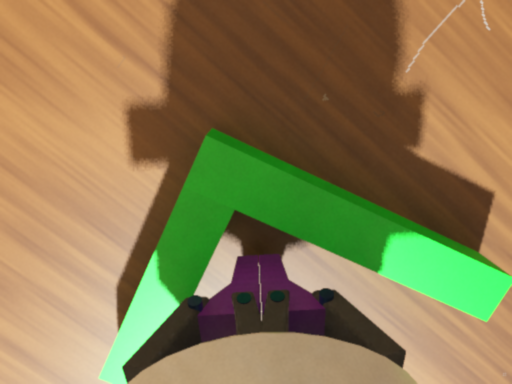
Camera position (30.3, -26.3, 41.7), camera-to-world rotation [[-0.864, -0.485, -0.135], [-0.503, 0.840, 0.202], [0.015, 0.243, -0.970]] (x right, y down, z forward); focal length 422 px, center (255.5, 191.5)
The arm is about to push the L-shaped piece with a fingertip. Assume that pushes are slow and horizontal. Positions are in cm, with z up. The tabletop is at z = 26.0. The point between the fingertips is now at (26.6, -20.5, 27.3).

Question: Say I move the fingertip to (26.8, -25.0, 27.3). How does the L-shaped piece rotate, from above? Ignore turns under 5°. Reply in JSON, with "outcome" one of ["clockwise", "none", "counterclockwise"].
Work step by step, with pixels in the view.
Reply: The push goes from (259, 277) to (318, 170).
In the view, it goes mostly up.
The center of mass is at (274, 247).
The push's line passes through the center of mass.
Pushing up, through the center of mass, slides it with almost no turn.
Answer: {"outcome": "none"}

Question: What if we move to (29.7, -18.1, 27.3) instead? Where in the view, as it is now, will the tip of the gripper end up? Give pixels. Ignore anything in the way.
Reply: (155, 290)

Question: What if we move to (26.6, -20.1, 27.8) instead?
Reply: (253, 290)

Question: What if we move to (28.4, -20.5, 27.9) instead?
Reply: (213, 259)

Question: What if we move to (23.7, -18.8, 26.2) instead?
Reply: (299, 329)

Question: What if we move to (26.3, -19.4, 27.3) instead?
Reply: (250, 303)
